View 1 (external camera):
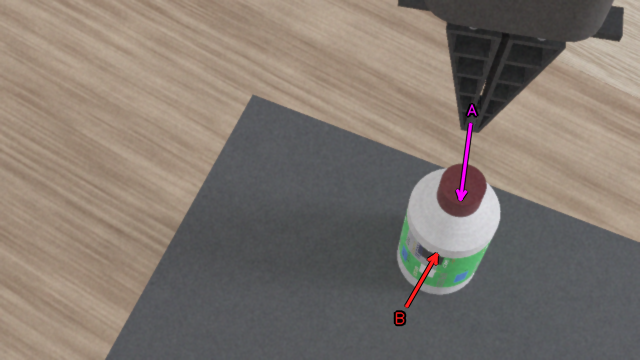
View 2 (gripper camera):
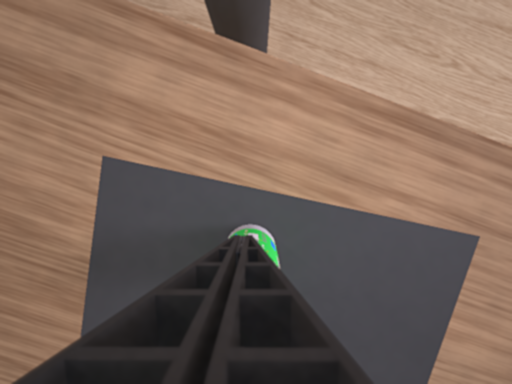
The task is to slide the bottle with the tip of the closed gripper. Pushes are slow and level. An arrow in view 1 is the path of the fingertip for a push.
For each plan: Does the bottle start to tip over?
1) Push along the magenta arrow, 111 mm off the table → Yes.
